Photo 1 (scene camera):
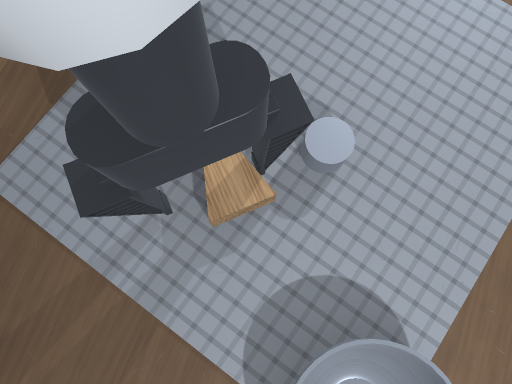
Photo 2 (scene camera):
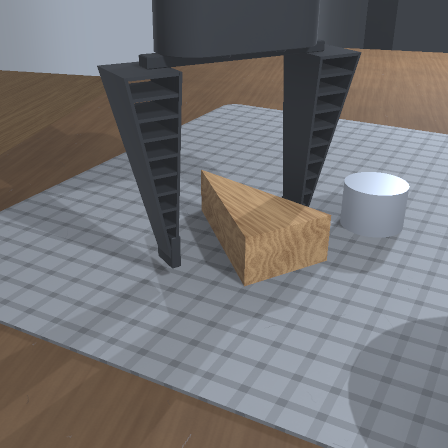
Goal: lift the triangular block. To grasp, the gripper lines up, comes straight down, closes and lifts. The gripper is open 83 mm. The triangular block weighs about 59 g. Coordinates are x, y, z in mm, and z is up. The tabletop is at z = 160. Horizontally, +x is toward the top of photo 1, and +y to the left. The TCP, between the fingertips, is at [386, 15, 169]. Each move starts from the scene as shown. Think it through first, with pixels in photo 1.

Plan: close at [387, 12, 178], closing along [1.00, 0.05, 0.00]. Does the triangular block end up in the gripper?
Open fingertips: [213, 137] and [215, 229]
Their height above the table: 18 mm
Way in: a finger hits the triangular block at [221, 130].
Answer: No

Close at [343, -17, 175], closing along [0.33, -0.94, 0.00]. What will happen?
Open fingertips: [202, 249] and [293, 217]
Their height above the table: 15 mm
Way in: clear.
Between the pads: nothing. They close 10 mm to the side of it.
Answer: The fingers miss it, and close on air.

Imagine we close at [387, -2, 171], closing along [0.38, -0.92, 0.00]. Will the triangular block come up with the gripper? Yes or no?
Open fingertips: [188, 201] and [274, 166]
Their height above the table: 11 mm
Way in: clear.
The fingers overlap it by 20 mm from their tips.
Width at the pads: 48 mm
Once gripped, the pads press on it about 15° from head-on.
Weight: about 59 g
Center of mass: [228, 175], 7 mm horizontally from the middle of where it's gripped
The pads can hold that.
Answer: Yes
